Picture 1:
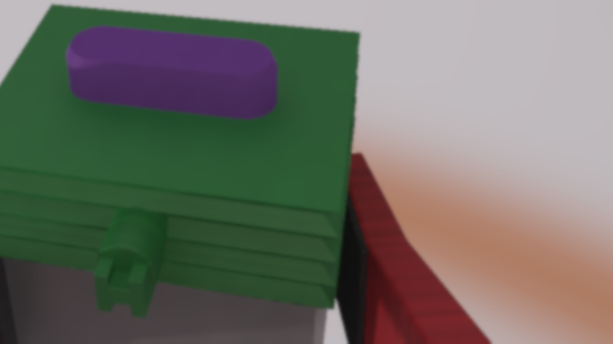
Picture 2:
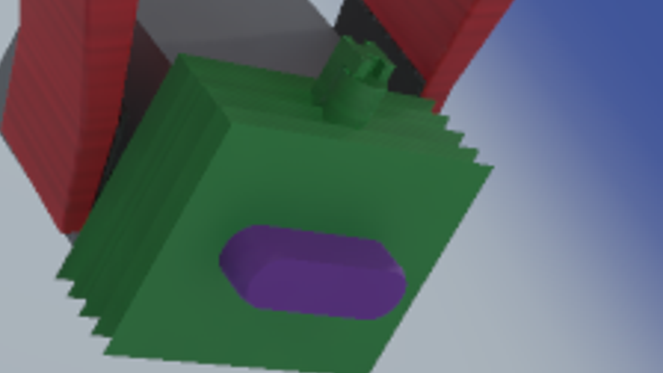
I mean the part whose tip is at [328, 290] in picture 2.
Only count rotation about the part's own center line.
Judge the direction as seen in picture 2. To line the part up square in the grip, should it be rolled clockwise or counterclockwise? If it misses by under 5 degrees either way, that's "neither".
counterclockwise

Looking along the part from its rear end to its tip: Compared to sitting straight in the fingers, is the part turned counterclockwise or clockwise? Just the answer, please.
counterclockwise

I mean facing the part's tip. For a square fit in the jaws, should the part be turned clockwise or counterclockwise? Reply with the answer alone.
counterclockwise
